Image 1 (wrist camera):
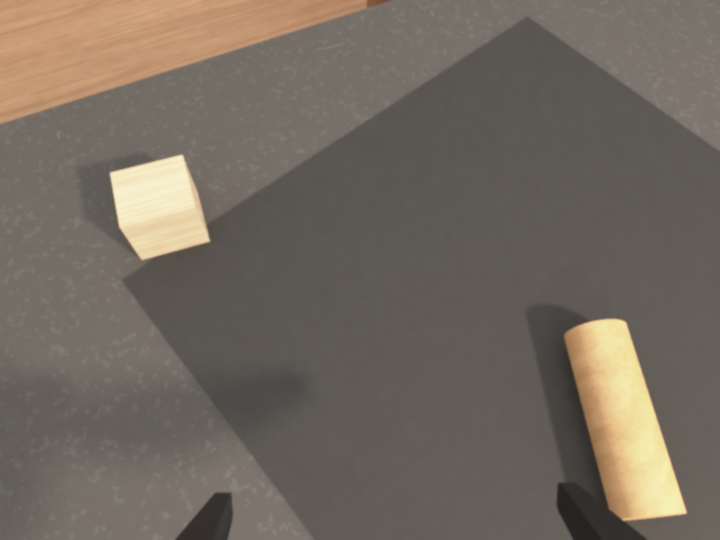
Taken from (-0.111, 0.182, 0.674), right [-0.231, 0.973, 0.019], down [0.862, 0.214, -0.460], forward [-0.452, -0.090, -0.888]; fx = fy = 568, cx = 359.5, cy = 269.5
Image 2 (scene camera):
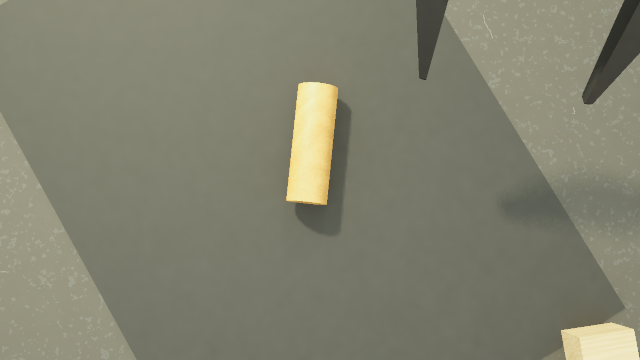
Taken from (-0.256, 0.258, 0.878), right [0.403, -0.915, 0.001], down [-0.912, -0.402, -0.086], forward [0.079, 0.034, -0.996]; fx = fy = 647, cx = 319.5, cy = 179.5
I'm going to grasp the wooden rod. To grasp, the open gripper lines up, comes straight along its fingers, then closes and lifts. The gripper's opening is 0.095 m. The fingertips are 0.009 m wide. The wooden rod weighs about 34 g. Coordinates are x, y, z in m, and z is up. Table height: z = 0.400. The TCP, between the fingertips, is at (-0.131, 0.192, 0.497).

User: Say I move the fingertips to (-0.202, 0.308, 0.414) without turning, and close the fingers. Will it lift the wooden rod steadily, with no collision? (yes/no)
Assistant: yes

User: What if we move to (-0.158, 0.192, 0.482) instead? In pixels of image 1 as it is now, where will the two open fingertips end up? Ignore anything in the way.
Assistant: (267, 422) and (549, 415)

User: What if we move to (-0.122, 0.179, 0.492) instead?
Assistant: (183, 525) and (505, 515)
